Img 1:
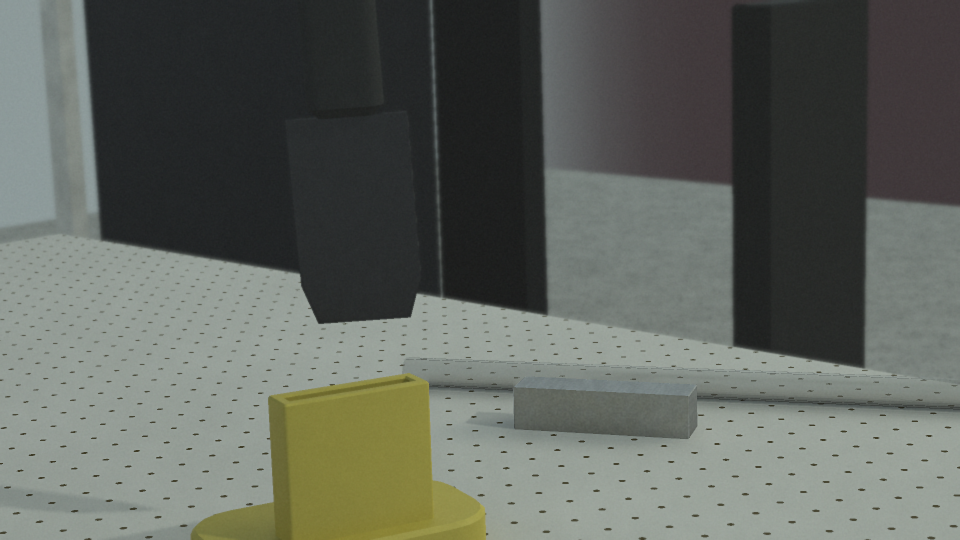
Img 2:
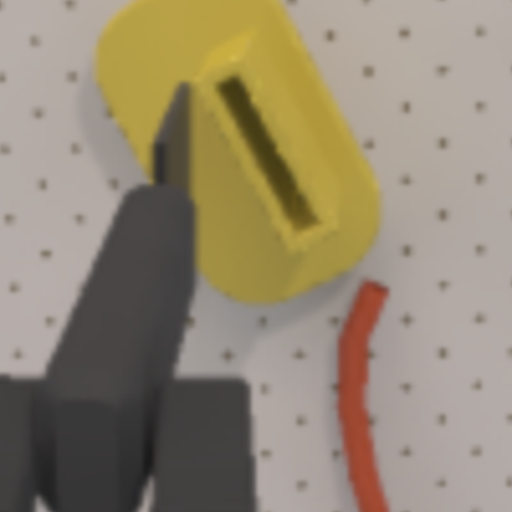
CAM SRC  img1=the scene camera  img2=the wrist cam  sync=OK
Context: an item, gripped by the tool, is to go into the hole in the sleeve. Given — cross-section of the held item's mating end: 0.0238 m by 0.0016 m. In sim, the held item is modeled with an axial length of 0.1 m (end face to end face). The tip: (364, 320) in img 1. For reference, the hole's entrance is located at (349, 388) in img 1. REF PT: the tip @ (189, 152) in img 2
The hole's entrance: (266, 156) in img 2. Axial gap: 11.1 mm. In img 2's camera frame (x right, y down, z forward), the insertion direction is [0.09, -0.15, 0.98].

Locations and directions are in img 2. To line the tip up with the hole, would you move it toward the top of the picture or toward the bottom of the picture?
down
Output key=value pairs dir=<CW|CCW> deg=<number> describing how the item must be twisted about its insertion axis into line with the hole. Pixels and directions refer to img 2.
dir=CCW deg=29
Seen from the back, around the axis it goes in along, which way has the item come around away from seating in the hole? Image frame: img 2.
Clockwise
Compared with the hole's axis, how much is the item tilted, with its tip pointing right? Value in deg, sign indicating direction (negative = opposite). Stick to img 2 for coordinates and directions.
-1
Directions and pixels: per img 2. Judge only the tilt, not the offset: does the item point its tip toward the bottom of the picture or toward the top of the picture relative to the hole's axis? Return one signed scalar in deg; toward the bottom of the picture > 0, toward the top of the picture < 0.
-2
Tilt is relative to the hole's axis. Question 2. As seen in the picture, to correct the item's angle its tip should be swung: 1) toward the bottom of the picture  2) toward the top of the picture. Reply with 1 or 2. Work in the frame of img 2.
1
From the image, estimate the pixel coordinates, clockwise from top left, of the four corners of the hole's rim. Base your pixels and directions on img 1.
(282, 396), (404, 376), (413, 380), (290, 400)
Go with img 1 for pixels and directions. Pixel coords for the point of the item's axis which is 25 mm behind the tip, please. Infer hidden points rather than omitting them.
(353, 196)
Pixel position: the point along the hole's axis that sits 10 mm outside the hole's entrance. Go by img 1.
(346, 338)
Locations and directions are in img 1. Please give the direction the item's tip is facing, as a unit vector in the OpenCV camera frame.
[0.07, 0.98, 0.20]
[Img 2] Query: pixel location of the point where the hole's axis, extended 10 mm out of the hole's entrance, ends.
(263, 171)
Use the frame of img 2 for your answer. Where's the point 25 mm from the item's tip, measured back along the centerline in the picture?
(172, 202)
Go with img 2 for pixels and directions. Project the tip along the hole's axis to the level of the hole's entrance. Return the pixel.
(196, 136)
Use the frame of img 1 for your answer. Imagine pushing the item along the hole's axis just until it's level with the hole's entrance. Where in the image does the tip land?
(367, 374)
